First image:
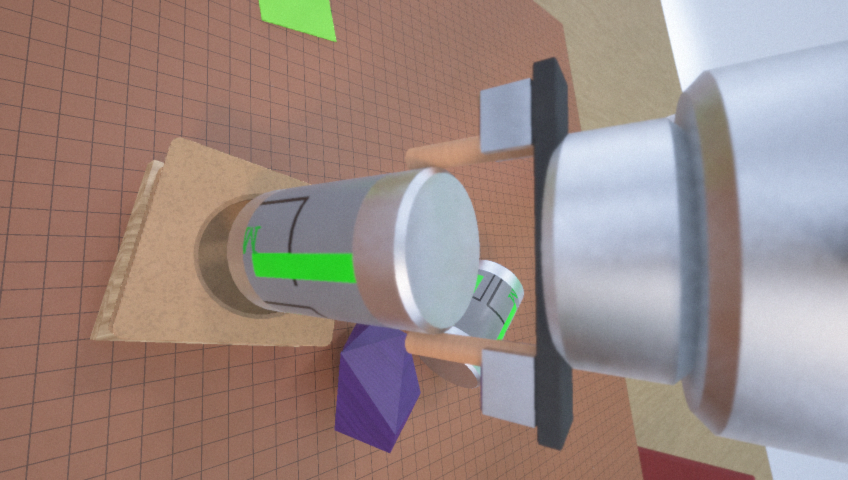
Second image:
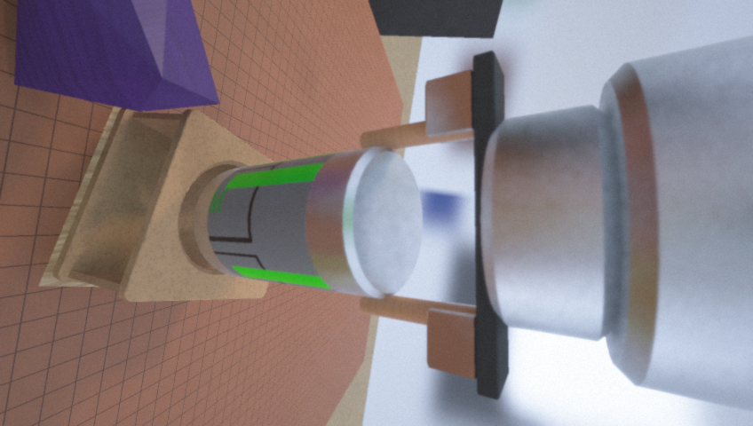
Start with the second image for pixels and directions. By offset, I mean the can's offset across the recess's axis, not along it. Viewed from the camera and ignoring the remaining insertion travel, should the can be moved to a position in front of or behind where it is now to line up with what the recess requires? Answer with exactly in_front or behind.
behind
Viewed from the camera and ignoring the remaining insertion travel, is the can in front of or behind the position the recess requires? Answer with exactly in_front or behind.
in_front
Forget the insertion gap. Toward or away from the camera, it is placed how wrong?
Too much toward the camera
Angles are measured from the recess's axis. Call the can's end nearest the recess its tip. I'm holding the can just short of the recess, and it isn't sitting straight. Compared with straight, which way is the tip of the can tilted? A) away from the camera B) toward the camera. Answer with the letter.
A
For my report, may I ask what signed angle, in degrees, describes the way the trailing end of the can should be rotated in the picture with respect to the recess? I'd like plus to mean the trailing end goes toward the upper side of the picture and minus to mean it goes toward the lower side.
-6°
